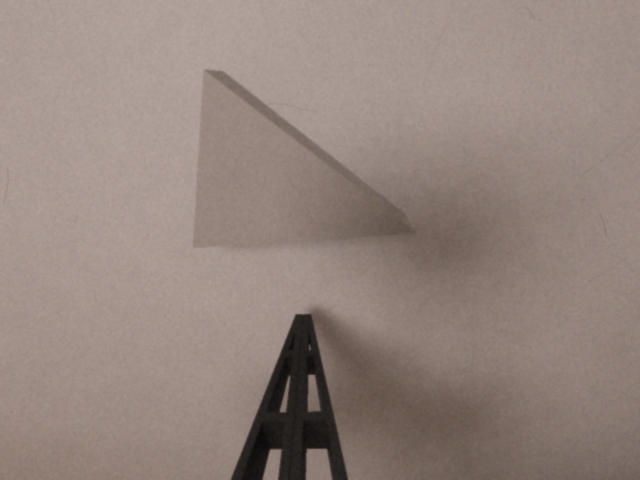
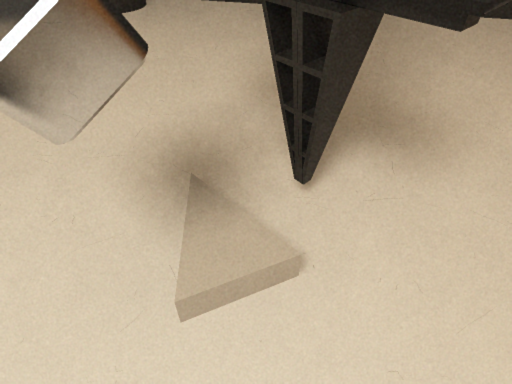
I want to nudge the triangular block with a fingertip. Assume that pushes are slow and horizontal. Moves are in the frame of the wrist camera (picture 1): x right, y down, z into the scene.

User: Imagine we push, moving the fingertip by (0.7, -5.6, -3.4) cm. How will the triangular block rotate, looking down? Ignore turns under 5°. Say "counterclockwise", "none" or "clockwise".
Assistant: counterclockwise

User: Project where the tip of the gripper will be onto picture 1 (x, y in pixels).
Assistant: (318, 184)

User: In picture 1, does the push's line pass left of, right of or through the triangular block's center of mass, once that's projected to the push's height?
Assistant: Right of it
